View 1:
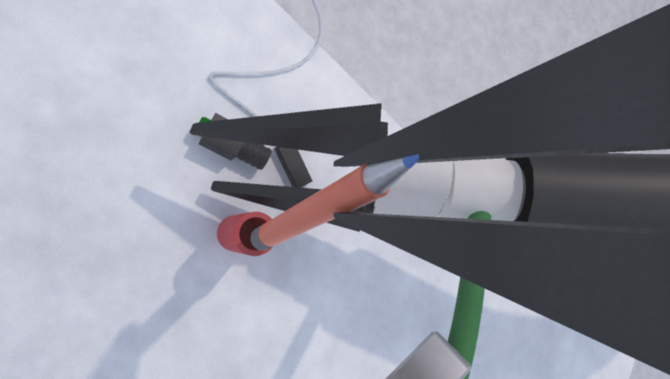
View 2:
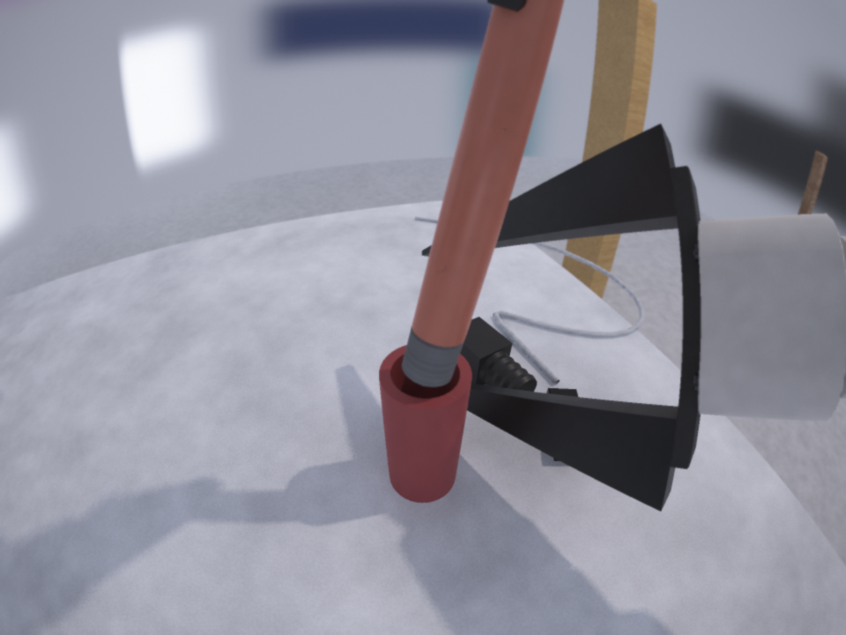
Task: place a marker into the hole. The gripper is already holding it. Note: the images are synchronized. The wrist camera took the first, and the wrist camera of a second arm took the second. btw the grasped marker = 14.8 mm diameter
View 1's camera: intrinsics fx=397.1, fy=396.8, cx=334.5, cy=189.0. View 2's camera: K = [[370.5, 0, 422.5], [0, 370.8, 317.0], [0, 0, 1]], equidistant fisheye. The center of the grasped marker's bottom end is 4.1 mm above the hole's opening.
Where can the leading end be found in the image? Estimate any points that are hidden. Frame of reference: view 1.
(261, 239)
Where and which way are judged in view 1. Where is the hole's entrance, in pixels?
(255, 233)
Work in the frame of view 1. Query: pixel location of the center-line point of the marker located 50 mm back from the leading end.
(296, 220)
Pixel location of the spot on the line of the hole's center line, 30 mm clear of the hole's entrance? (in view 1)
(269, 234)
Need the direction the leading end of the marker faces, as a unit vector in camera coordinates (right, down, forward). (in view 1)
[-0.52, 0.29, 0.80]
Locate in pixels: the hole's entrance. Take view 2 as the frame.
(425, 372)
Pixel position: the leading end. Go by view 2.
(426, 372)
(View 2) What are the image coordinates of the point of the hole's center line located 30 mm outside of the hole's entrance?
(427, 287)
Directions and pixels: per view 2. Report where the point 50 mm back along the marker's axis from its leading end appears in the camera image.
(475, 201)
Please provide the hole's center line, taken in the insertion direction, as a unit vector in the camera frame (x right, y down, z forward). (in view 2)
[-0.01, 0.80, 0.59]
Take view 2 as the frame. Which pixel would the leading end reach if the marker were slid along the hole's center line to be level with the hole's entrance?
(426, 382)
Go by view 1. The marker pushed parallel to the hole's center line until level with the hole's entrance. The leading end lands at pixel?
(259, 238)
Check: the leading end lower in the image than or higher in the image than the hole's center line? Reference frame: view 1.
lower
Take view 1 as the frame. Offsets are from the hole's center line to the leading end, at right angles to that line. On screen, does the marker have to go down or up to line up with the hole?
Up
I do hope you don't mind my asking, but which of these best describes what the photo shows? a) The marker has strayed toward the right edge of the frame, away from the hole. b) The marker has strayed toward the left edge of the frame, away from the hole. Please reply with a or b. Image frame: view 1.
a
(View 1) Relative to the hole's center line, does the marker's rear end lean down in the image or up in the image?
up
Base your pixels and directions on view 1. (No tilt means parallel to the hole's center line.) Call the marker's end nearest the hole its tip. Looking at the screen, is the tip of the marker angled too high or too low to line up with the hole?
Too low
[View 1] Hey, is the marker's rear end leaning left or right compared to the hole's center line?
right
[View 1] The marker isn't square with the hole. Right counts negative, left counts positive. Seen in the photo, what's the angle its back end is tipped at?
-6°
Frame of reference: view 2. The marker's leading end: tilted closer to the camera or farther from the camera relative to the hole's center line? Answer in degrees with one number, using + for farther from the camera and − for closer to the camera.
-7
